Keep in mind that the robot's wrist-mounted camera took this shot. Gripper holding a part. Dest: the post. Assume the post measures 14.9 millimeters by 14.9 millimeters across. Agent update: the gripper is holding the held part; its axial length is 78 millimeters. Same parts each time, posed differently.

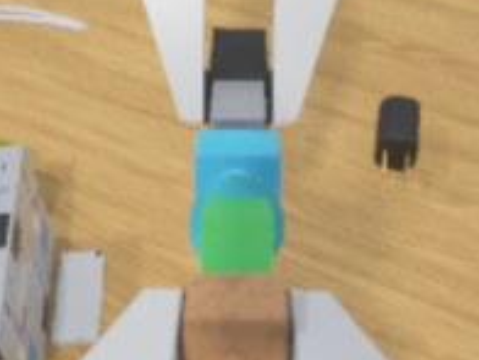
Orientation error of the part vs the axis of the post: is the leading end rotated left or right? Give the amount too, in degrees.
0°

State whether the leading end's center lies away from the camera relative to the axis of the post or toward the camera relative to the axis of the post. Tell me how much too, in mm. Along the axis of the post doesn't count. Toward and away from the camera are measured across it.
0.0 mm
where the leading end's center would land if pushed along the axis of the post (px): (237, 141)
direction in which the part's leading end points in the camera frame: [0.02, -0.51, 0.86]

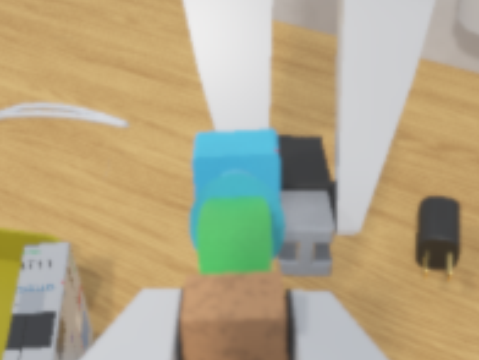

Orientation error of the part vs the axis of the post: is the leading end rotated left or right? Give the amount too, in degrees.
1° left

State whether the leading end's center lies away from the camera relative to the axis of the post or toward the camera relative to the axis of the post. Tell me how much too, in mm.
26.4 mm toward
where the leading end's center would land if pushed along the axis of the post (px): (238, 163)
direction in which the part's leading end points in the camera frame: [0.02, -0.51, 0.86]

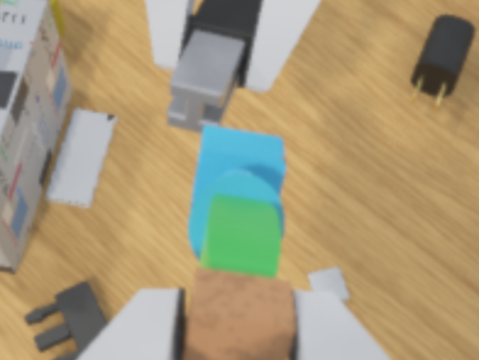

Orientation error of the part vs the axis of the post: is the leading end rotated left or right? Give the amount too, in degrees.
7° left
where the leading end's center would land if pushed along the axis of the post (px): (249, 130)
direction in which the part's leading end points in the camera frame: [0.02, -0.51, 0.86]

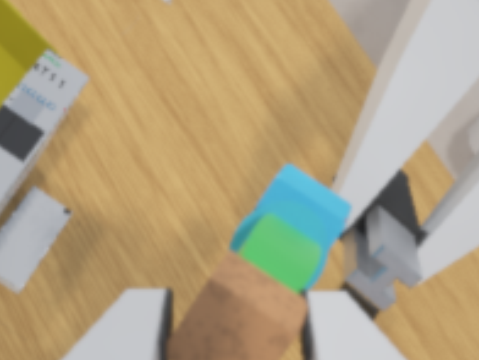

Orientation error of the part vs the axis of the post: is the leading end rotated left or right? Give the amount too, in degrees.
7° right

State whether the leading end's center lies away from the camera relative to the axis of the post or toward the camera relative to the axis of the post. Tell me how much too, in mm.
20.9 mm toward
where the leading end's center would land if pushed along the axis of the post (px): (299, 211)
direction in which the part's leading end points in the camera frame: [0.24, -0.32, 0.92]

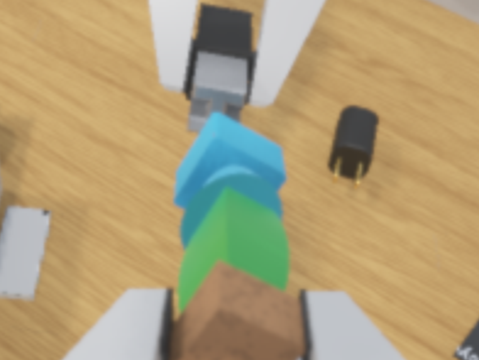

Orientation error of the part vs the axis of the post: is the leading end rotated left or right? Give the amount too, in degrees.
2° left

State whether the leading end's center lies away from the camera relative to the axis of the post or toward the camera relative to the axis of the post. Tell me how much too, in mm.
3.2 mm away
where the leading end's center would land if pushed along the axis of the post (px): (230, 123)
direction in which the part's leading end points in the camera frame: [-0.01, -0.53, 0.85]

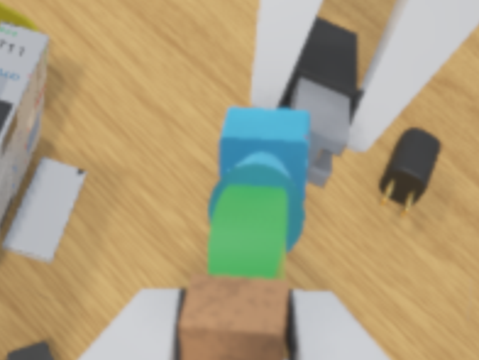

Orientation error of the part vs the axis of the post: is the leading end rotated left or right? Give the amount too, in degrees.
1° left

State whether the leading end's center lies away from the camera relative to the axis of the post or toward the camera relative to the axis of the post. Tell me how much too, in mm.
1.9 mm toward
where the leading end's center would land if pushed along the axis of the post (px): (268, 143)
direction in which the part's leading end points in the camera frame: [0.12, -0.59, 0.80]

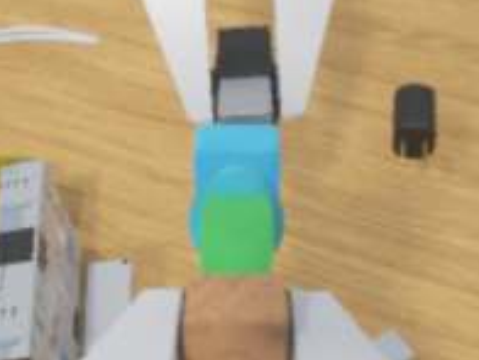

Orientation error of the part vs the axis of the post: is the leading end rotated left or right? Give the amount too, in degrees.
0°

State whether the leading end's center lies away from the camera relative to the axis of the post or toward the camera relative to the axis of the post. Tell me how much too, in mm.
1.5 mm toward
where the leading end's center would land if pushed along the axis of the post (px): (237, 132)
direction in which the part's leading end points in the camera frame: [0.02, -0.53, 0.85]

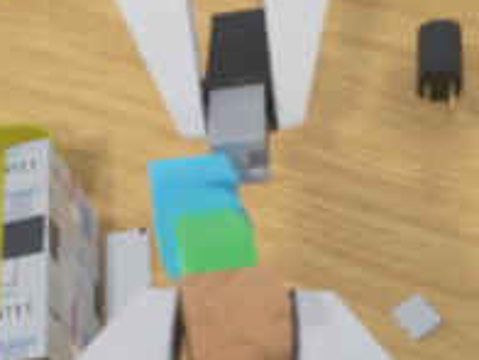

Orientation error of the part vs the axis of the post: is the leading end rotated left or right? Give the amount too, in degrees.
9° left

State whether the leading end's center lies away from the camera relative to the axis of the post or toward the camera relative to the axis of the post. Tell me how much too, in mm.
7.3 mm away
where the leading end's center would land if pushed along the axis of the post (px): (192, 184)
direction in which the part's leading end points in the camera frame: [-0.15, -0.40, 0.90]
